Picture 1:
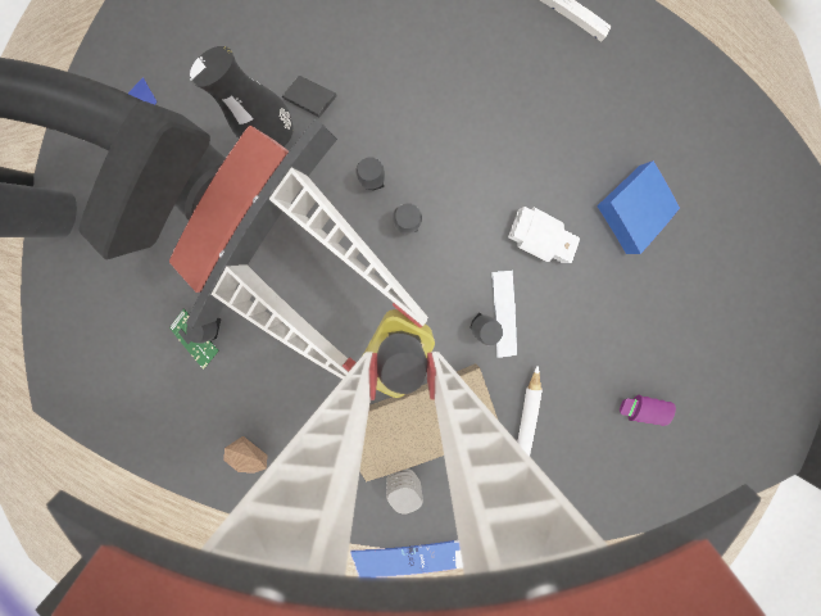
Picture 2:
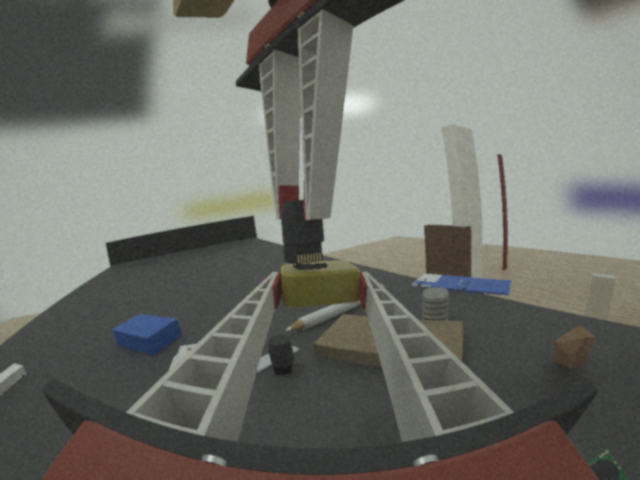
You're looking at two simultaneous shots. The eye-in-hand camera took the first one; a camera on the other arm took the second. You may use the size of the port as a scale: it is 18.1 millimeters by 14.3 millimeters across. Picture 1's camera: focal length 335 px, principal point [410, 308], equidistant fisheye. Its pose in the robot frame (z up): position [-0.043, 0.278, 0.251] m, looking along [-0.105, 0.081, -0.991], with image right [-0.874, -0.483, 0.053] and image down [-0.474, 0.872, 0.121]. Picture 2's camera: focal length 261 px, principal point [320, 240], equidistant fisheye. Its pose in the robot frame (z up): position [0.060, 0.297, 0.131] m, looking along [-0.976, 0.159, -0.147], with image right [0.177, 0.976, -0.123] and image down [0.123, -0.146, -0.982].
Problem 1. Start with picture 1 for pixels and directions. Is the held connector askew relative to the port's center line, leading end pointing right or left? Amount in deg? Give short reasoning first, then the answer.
Leading end at [398, 349]
20 mm back along its center line: [401, 365]
If it were straight, that would be at [398, 366]
The difference has a component of 3.8 px right
At about 2.52 px/mm, that's 3.8 / 2.52 = 1.5 mm
Its tail end leans asin(1.5 / 20) = 4° that way, so its leading end points left
Answer: Left, 4°
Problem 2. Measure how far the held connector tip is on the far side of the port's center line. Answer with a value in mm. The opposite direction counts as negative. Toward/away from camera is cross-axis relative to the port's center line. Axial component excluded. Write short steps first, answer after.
Picture 1: leading end at [398, 349], port at [400, 353]
Picture 2: leading end at [305, 261], port at [310, 266]
Let g be the gap along the axis, d the offset away from picture 1's camera, and s the offset to the right in picture 1
s ≈ -0.7 mm
In picture 1 it looks -2.2 mm out along the axis: 0.35 g + 0.94 d + 0.01 s = -2.2
In picture 2 it looks 2.6 mm out along the axis: 0.98 g + 0.12 d + 0.17 s = 2.6
Solving: g = 3.2 mm, d = -3.5 mm
Answer: -3.5
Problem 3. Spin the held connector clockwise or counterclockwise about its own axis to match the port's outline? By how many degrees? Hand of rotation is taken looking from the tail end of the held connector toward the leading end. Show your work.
Across its leading end, its midline runs from [384, 344] to [413, 353]
Matched to the port, that would run from [385, 342] to [411, 355]
So it's rolled about 11° counterclockwise
Answer: Clockwise, 11°
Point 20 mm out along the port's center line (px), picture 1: [399, 371]
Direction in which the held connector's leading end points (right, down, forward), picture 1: [-0.10, -0.21, 0.97]
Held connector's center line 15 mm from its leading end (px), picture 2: [302, 230]
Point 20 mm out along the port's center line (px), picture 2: [309, 226]
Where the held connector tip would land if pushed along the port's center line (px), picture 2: [305, 267]
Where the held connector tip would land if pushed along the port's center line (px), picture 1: [398, 346]
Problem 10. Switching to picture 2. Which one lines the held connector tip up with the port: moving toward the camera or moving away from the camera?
Away
